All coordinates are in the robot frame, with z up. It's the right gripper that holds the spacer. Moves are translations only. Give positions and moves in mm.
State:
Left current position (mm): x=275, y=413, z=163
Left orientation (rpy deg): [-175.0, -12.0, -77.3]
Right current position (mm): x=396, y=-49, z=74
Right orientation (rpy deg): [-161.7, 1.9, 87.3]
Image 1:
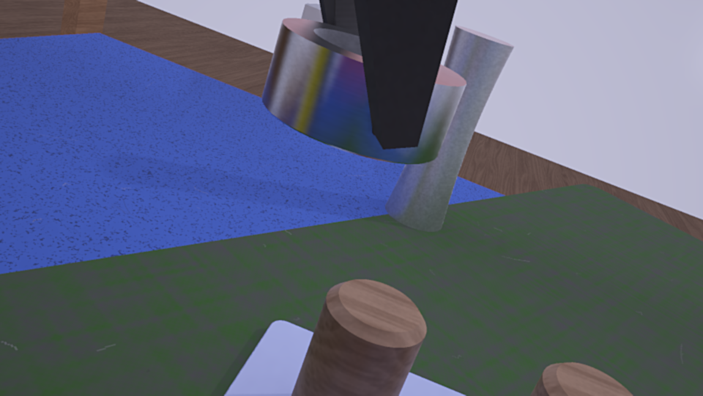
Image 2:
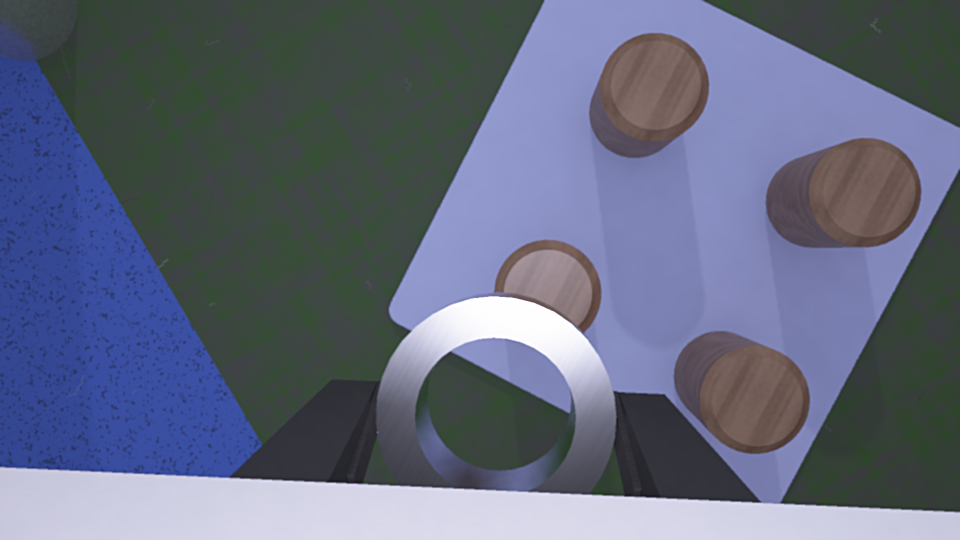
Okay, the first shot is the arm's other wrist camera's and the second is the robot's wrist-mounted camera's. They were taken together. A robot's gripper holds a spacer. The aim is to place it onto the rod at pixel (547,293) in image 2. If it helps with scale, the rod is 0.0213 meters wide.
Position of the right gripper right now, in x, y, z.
x=396, y=-49, z=74
